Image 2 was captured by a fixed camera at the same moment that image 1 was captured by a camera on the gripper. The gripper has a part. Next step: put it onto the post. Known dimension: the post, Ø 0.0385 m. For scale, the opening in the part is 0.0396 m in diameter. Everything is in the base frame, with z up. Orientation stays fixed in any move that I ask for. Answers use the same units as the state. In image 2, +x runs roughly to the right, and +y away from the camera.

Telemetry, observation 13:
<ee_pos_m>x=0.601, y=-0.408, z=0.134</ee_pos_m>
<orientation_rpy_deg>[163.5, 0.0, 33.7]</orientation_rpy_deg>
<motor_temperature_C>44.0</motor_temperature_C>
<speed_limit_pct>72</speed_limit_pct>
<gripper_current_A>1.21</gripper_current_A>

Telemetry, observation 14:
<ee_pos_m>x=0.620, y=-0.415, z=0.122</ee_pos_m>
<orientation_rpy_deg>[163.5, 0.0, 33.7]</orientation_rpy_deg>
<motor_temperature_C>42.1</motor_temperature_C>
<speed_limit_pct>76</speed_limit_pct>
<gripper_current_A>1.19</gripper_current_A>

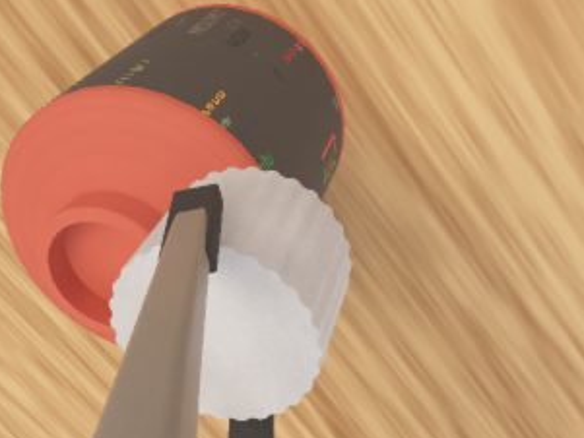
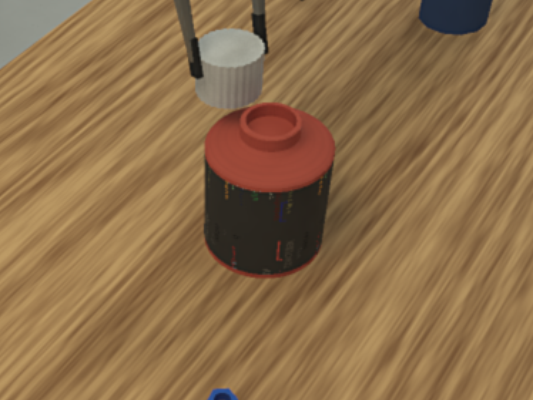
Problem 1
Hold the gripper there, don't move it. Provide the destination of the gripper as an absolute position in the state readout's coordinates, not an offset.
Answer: x=0.620, y=-0.415, z=0.122
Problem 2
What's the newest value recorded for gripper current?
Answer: 1.19 A
